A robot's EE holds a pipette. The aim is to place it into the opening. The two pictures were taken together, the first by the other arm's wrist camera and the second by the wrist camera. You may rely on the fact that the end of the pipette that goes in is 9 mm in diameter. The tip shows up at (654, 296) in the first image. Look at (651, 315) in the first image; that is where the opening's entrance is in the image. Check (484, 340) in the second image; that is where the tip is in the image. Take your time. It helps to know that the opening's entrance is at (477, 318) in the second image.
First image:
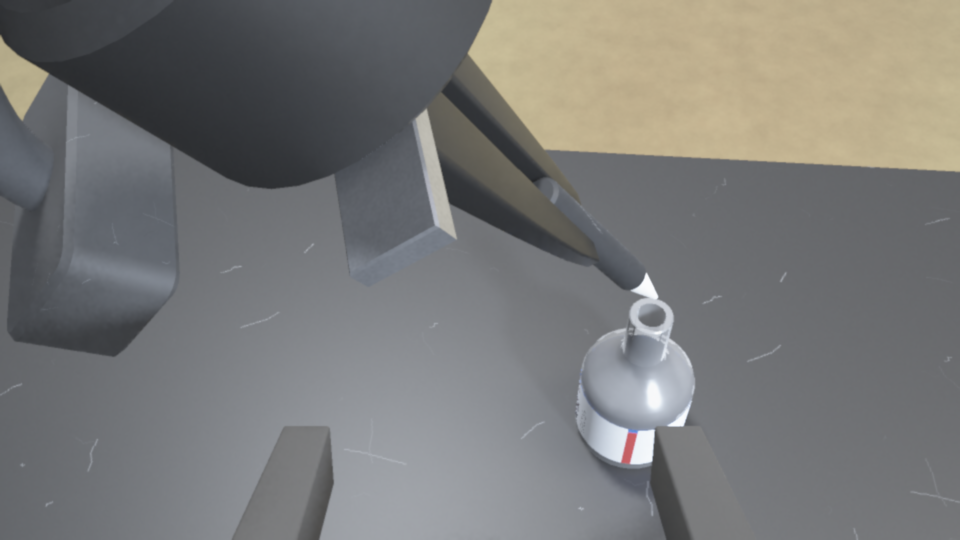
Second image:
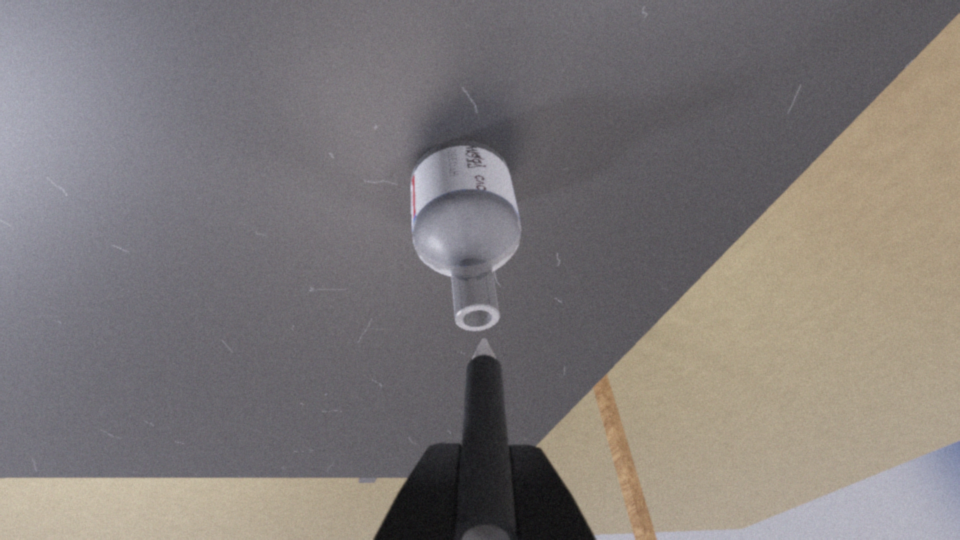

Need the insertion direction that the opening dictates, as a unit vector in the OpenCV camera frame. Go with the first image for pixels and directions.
[0.01, 0.63, 0.77]
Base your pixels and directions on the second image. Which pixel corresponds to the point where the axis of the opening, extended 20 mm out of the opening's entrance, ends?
(484, 372)
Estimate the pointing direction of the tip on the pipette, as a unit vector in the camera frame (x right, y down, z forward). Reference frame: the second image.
[0.00, -0.28, 0.96]
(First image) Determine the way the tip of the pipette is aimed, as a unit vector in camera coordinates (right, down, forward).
[0.52, 0.36, 0.77]
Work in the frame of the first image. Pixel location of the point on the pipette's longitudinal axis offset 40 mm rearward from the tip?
(604, 251)
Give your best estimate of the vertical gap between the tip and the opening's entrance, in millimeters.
8.4 mm
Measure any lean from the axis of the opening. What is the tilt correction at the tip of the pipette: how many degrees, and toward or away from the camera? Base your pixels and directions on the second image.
33° toward the camera
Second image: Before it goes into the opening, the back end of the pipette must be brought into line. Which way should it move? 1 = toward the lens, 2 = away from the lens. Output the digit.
2
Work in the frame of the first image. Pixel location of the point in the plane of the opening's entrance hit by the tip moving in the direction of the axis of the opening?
(651, 311)
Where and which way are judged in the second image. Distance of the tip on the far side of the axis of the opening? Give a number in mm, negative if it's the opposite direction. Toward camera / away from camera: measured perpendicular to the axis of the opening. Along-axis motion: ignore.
0.6
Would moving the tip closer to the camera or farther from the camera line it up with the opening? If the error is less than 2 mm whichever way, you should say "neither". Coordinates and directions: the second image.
neither
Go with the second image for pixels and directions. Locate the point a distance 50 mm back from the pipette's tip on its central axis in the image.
(484, 434)
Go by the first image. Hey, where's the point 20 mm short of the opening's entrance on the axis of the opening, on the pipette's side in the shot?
(659, 278)
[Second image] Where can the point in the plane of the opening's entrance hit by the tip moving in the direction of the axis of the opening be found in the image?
(481, 319)
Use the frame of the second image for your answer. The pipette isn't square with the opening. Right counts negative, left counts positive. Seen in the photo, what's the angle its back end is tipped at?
3°
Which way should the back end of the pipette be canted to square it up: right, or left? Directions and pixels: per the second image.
It should be canted right.
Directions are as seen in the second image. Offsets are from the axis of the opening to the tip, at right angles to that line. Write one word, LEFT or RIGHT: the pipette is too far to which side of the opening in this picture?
RIGHT
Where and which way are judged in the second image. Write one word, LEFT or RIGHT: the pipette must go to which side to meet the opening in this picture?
LEFT
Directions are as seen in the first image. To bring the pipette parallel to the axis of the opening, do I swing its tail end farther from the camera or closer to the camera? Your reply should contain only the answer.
farther
